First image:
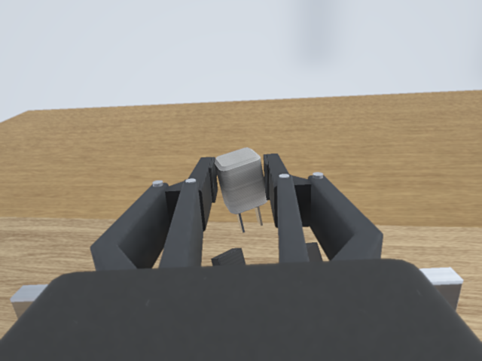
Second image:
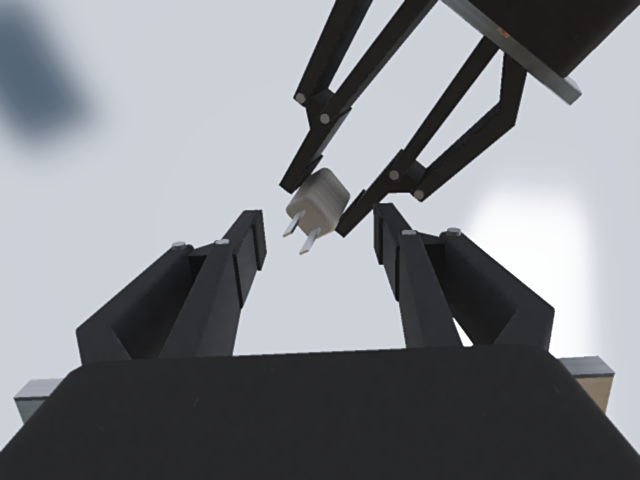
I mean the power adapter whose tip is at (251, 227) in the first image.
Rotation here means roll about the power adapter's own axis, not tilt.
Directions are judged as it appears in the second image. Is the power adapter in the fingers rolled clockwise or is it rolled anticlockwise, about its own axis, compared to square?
clockwise

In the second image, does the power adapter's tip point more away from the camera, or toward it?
toward

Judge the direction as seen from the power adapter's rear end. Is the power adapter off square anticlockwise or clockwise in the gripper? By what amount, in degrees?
anticlockwise, 20°
